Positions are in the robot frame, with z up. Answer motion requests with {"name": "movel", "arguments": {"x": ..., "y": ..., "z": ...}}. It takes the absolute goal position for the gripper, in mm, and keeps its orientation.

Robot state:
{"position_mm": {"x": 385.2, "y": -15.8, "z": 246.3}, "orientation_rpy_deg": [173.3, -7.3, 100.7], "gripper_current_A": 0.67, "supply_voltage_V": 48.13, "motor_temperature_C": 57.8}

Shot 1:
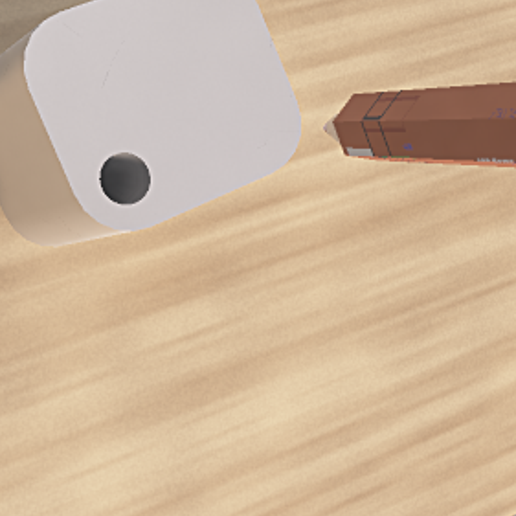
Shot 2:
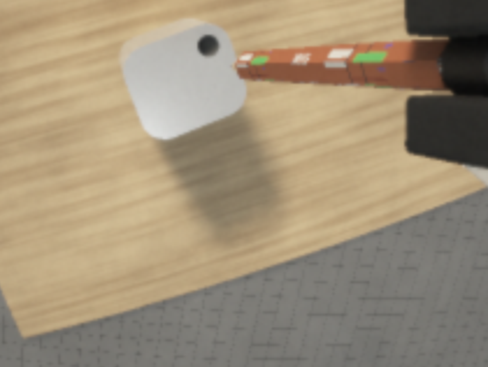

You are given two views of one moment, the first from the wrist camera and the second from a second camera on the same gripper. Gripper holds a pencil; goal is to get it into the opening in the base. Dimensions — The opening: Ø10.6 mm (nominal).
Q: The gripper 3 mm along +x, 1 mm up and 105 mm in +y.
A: {"name": "movel", "arguments": {"x": 388.2, "y": 89.2, "z": 247.3}}
